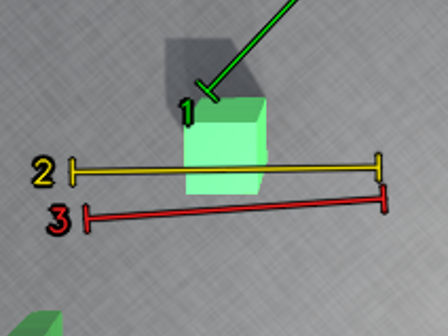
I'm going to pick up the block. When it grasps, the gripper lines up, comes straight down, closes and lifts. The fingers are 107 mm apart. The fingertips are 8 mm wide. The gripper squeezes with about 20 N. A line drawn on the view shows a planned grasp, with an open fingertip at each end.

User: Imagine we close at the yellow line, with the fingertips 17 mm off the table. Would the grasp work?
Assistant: Yes.
